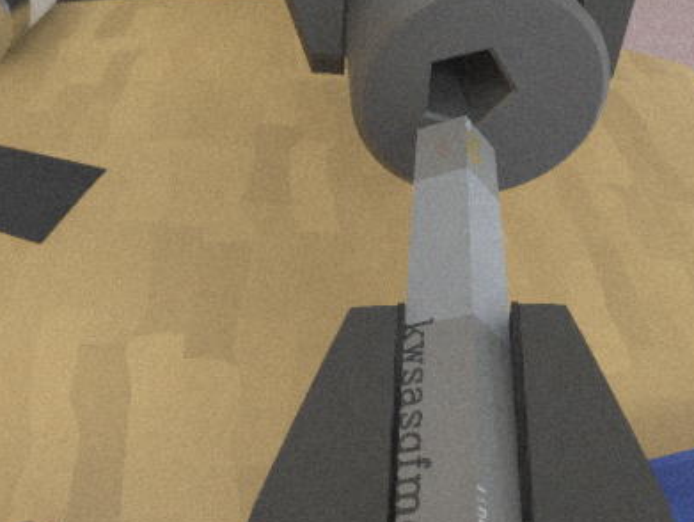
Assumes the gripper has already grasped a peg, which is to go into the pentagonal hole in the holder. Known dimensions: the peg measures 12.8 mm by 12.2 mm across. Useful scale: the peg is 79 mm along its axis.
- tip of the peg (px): [452, 149]
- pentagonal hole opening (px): [468, 90]
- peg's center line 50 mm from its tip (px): [454, 415]
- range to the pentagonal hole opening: 10.6 cm
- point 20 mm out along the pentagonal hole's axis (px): [494, 158]
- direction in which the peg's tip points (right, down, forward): [0.00, -0.82, 0.57]
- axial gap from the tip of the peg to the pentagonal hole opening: 7 mm
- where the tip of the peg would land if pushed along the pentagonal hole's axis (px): [445, 125]
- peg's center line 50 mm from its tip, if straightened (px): [529, 414]

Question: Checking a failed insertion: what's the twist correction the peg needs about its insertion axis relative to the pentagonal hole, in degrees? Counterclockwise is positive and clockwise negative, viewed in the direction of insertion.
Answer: -8°

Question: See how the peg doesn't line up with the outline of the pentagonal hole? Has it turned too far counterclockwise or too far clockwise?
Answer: counterclockwise

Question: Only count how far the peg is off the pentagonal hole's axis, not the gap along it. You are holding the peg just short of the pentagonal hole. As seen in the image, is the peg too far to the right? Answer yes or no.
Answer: No

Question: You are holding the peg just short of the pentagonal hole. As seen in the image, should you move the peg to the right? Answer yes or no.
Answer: Yes

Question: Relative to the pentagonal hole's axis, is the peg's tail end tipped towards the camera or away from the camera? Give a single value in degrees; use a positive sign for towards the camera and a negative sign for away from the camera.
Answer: 4

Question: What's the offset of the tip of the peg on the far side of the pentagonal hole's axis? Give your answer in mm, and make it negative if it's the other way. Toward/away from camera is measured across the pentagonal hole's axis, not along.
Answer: 5

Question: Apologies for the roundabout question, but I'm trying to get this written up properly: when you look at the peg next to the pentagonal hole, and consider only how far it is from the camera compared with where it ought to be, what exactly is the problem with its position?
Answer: It's too far from the camera

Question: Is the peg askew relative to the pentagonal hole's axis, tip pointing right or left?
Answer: right

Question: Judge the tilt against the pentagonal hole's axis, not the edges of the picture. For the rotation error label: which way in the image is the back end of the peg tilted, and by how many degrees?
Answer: Left, 9°
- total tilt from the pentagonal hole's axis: 10 degrees
